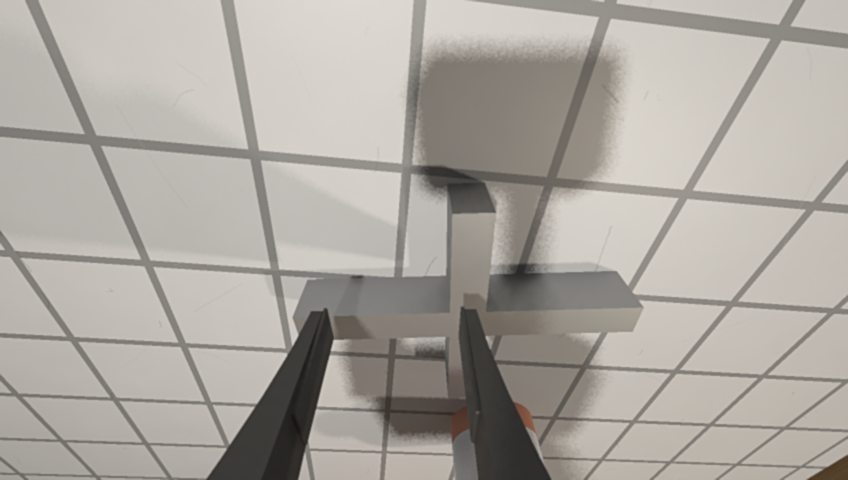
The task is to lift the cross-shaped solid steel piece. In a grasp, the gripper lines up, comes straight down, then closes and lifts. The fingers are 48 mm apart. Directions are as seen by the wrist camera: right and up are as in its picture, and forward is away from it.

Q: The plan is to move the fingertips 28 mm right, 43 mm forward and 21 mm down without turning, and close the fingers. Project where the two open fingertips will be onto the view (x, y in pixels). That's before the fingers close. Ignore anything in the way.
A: (410, 345) and (507, 344)

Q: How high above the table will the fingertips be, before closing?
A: 14 mm

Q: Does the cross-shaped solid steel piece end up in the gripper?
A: Yes.

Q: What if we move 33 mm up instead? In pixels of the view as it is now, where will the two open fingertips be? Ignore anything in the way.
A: (331, 234) and (459, 233)

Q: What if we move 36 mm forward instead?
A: (352, 304) and (452, 303)

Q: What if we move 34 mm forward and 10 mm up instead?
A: (350, 284) and (452, 282)

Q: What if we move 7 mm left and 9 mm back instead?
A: (303, 329) and (441, 327)

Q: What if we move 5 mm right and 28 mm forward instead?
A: (359, 308) and (464, 307)

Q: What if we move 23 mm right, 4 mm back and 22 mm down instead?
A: (390, 385) and (522, 383)

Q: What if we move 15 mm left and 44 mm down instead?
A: (289, 442) and (418, 440)

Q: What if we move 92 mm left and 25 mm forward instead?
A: (139, 309) and (247, 308)
